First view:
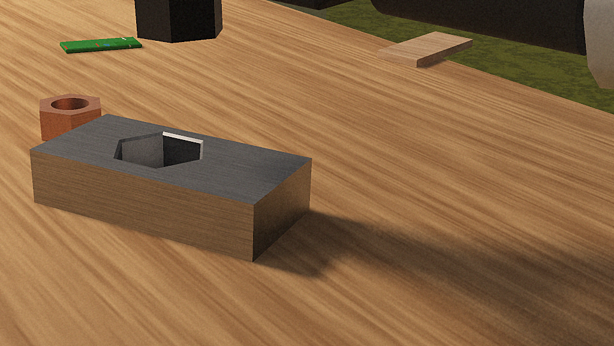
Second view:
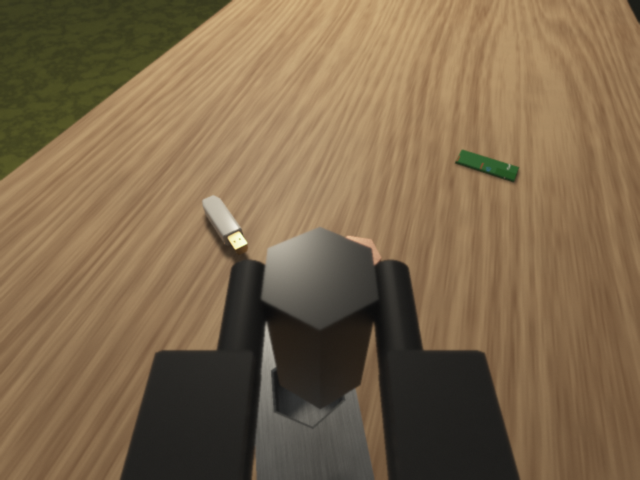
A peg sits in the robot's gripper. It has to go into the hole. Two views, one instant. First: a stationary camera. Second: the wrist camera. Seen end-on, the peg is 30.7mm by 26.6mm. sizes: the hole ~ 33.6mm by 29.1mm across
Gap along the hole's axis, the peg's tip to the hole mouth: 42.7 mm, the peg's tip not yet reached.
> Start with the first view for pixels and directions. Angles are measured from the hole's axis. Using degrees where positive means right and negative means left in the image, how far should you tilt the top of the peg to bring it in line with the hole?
3°
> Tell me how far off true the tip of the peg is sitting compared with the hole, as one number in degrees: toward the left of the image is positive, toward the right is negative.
-3°
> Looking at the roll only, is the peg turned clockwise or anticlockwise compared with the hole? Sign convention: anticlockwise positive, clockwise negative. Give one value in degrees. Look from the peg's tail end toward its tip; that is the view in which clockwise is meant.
-9
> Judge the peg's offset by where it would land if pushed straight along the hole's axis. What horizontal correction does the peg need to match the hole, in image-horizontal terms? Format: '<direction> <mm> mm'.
left 8 mm
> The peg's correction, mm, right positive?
-8 mm
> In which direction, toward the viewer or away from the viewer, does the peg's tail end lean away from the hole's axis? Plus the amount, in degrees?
2° away
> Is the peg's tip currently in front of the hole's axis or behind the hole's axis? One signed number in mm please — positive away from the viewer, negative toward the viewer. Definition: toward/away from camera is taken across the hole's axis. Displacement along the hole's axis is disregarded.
0
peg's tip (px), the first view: (181, 33)
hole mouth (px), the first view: (159, 149)
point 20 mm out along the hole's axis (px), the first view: (158, 96)
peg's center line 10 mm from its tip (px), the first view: (179, 4)
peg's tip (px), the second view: (320, 362)
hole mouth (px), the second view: (307, 385)
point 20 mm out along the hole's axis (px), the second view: (305, 369)
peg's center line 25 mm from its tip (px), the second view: (320, 326)
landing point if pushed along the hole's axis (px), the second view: (320, 398)
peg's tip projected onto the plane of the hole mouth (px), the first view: (182, 148)
